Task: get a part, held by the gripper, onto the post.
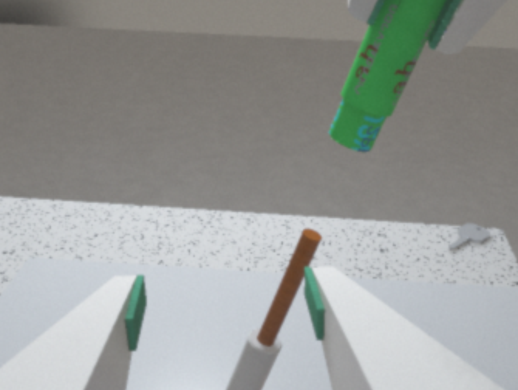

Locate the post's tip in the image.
[312, 234]
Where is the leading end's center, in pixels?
[349, 141]
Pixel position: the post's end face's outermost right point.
[322, 238]
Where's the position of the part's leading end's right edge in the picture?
[370, 150]
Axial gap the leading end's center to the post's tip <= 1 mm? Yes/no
no
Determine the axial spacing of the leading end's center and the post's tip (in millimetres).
29.9 mm
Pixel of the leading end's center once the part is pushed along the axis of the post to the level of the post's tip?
[308, 234]
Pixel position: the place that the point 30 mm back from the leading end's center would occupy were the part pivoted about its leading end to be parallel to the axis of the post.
[400, 26]
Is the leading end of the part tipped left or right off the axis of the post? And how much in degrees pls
left, 0.1°
